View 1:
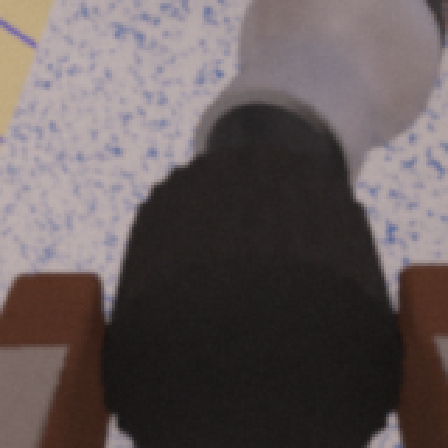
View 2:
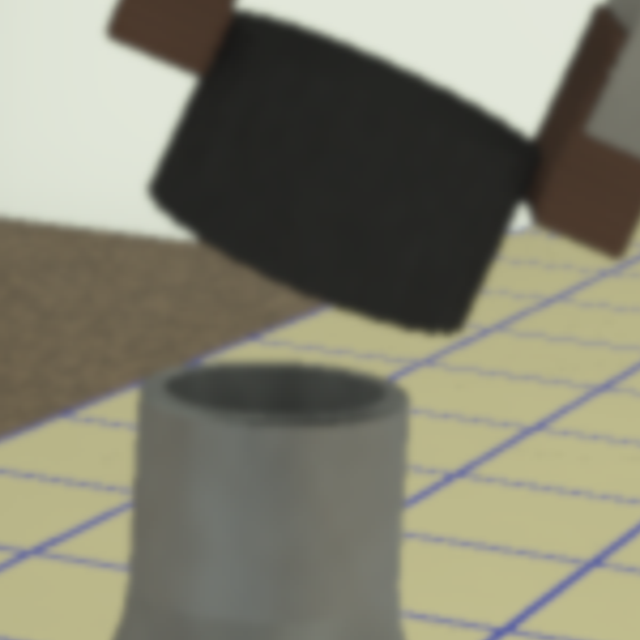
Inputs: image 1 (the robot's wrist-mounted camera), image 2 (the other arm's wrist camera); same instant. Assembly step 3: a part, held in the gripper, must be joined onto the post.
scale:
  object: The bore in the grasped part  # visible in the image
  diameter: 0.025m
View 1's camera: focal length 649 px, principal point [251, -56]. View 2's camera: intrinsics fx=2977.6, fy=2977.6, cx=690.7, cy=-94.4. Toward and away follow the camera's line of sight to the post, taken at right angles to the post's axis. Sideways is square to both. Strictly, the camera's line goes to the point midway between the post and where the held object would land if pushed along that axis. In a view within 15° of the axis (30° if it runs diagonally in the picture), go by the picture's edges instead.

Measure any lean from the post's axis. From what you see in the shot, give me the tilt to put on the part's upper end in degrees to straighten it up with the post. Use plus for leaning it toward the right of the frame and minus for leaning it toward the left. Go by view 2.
-21°
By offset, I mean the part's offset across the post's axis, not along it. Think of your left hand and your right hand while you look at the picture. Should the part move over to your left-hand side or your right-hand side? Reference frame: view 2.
It should move over to the left-hand side.
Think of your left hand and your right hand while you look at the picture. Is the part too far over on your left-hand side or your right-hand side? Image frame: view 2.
It's too far over on the right-hand side.
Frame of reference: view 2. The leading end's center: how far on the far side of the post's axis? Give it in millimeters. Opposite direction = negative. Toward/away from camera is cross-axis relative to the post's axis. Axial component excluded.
-3
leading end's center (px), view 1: [250, 250]
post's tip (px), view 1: [269, 166]
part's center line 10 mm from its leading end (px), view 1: [252, 318]
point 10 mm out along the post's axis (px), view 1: [243, 210]
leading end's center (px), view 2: [305, 257]
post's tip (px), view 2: [275, 388]
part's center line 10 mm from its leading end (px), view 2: [353, 154]
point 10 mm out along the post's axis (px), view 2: [282, 277]
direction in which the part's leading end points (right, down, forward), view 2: [-0.42, 0.91, 0.04]
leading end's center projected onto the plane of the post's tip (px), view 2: [297, 398]
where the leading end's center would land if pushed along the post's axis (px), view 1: [281, 191]
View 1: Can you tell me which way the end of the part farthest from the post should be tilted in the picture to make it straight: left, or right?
Left
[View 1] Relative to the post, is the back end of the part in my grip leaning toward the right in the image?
Yes
